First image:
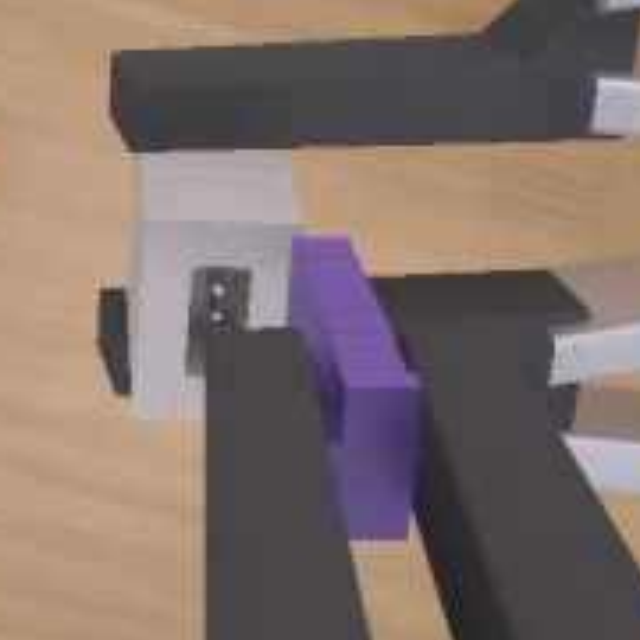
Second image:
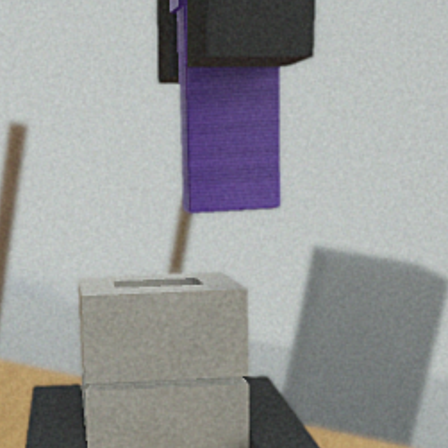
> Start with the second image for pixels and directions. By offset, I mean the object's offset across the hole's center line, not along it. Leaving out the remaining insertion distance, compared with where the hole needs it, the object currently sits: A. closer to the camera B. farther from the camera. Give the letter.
A
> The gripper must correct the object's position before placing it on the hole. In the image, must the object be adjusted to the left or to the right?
To the left
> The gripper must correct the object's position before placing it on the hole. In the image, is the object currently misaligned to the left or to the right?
To the right
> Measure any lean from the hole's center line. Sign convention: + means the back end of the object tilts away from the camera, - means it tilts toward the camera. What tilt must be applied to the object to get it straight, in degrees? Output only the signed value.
+2
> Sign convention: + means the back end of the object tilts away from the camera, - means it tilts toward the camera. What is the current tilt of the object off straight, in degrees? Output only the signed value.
-2
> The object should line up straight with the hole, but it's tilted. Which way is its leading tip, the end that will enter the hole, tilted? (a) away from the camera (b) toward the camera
a
